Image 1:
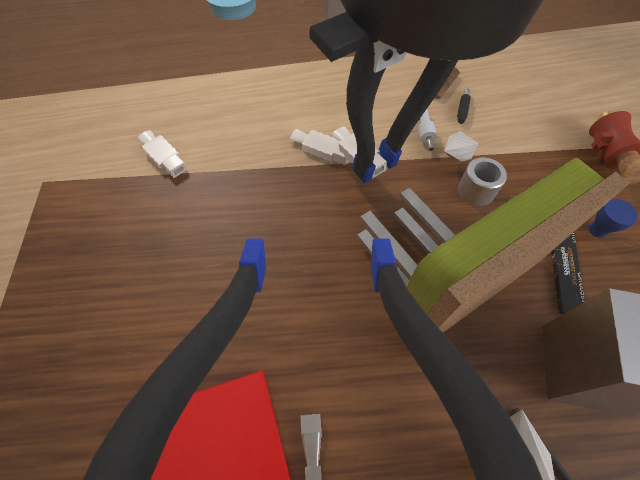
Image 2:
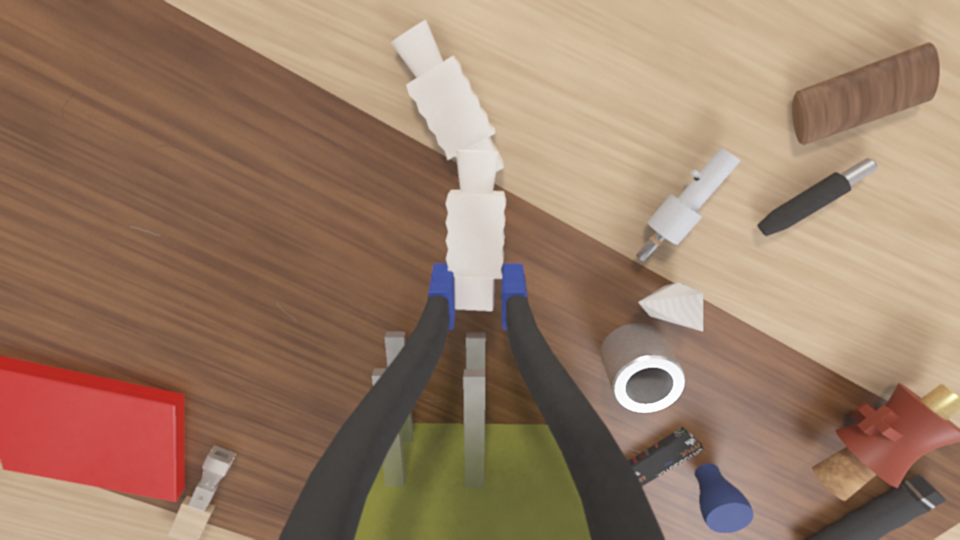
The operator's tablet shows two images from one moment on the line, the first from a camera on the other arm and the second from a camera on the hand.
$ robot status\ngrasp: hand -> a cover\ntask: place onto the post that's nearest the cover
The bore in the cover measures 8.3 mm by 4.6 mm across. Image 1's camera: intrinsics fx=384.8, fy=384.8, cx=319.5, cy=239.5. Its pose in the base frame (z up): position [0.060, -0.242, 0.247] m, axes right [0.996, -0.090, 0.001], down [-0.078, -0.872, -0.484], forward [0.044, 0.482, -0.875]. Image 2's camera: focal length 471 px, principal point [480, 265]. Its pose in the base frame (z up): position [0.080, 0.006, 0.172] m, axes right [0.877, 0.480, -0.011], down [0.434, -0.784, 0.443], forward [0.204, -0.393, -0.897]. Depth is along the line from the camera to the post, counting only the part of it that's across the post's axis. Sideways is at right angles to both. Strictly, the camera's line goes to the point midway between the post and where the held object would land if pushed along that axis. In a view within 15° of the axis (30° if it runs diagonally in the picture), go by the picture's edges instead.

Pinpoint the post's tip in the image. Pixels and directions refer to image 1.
[404, 192]
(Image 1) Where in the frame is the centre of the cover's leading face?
[379, 170]
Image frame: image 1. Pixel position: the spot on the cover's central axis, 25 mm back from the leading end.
[358, 150]
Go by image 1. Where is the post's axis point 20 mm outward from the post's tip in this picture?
[386, 172]
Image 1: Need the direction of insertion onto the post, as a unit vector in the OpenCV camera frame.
[0.55, 0.73, -0.40]
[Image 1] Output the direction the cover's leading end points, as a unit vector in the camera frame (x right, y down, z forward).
[0.54, 0.67, -0.51]
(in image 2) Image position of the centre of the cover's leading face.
[474, 304]
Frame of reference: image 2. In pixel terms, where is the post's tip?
[474, 373]
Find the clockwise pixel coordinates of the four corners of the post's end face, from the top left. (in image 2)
[464, 369], [485, 369], [485, 376], [463, 376]
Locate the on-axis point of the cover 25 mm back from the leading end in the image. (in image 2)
[475, 235]
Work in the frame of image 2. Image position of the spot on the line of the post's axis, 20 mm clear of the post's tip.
[474, 327]
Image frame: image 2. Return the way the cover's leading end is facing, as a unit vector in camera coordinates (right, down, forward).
[-0.02, 0.94, 0.33]
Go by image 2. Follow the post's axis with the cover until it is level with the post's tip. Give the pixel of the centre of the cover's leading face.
[474, 366]
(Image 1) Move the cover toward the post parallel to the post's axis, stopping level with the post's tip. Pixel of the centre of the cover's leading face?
[403, 195]
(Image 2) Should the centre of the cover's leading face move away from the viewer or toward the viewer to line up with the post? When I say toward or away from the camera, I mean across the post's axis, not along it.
toward
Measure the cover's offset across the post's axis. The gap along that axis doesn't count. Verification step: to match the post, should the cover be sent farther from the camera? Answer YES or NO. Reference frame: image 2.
NO
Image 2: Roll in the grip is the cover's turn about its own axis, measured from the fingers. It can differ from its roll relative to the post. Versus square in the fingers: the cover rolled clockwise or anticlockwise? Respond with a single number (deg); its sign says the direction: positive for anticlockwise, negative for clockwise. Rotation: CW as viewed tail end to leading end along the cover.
-3
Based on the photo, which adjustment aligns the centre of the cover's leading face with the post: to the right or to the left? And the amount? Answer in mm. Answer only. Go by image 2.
0 mm
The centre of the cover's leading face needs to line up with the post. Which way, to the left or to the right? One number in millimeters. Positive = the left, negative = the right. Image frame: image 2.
0
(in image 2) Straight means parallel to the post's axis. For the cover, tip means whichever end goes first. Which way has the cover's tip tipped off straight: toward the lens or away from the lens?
Toward the lens, by 7°.
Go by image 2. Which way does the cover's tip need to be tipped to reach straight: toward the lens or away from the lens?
Away from the lens, by 7°.
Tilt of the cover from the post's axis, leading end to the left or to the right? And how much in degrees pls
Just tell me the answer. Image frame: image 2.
1° left
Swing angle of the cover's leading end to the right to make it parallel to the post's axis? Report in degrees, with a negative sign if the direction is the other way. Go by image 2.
1
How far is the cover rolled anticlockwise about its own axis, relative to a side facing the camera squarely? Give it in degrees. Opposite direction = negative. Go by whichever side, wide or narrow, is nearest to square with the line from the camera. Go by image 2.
-4
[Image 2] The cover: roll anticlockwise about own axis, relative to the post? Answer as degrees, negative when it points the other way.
-4
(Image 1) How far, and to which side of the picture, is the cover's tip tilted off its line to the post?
3° to the right
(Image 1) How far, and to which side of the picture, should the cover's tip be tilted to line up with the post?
3° to the left
